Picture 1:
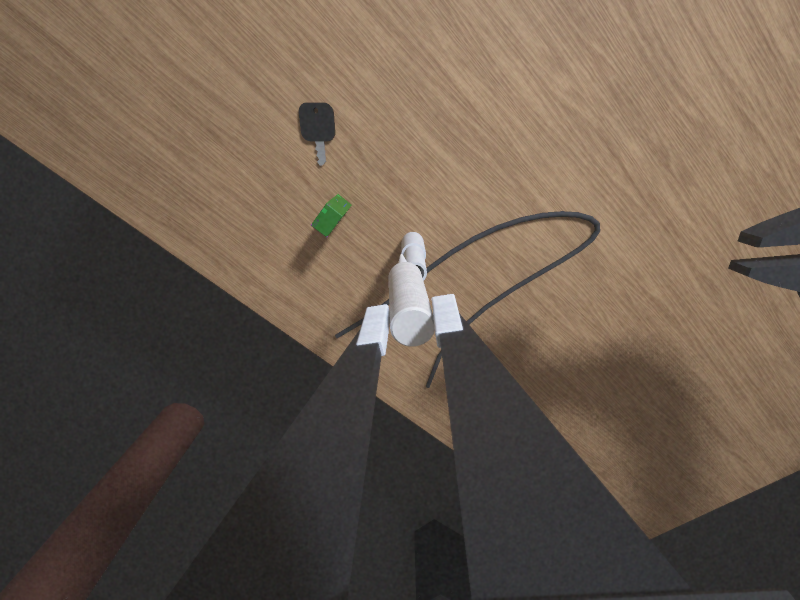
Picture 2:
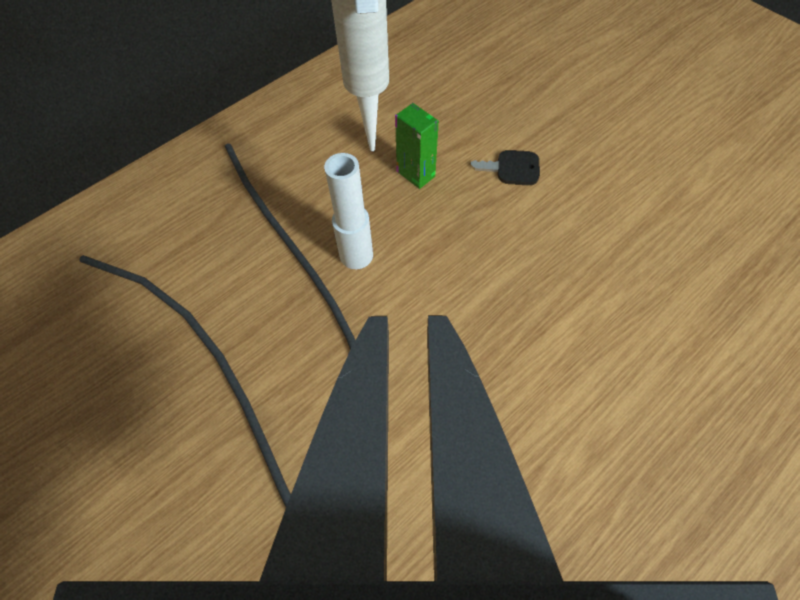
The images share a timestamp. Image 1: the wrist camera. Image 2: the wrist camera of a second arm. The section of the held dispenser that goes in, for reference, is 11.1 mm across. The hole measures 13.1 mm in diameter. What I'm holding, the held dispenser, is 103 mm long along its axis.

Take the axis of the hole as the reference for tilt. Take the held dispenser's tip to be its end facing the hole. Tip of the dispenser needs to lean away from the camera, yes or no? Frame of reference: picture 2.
No
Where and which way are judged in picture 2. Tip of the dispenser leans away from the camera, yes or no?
Yes
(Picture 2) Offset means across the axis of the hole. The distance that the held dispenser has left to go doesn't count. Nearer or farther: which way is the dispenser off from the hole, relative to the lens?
Farther
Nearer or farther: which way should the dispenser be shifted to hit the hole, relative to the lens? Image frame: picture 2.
Nearer
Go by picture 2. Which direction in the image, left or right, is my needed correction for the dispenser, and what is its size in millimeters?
Left, 16.2 mm
